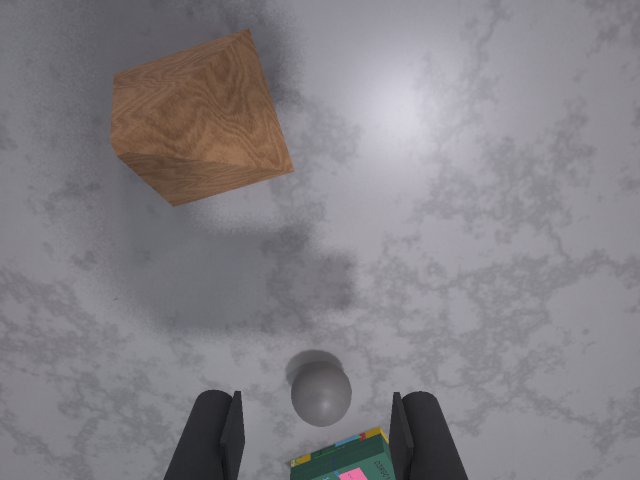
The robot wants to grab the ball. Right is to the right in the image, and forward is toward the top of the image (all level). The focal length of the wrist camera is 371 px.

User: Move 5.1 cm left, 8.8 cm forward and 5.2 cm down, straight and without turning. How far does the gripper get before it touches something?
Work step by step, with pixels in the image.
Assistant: Path of the gripper's tip: [317, 416] to [161, 86]
Height above the table: 8.6 cm to 3.4 cm
After 6.9 cm, a finger hits the wooden pyramid at [140, 177].
Answer: About 6.9 cm

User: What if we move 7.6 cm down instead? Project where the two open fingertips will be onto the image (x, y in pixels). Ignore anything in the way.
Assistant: [274, 288] and [362, 289]
